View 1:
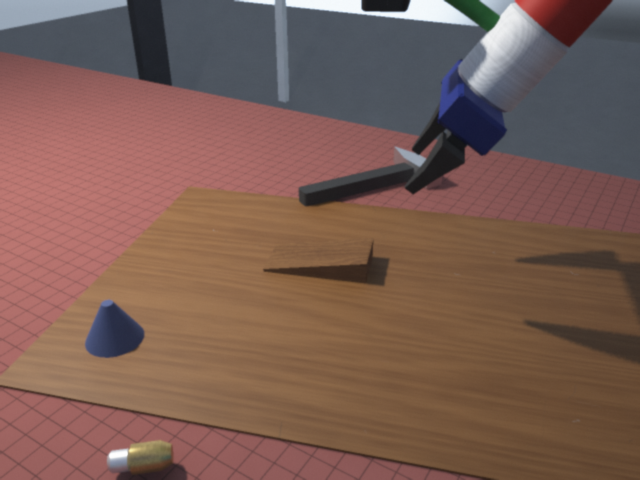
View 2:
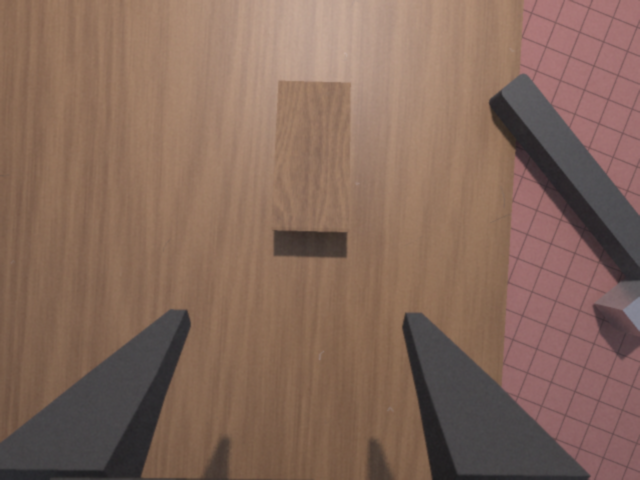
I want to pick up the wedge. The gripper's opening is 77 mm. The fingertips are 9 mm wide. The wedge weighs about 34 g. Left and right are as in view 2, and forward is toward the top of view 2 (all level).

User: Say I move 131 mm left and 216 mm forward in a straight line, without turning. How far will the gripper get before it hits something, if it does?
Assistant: All the way
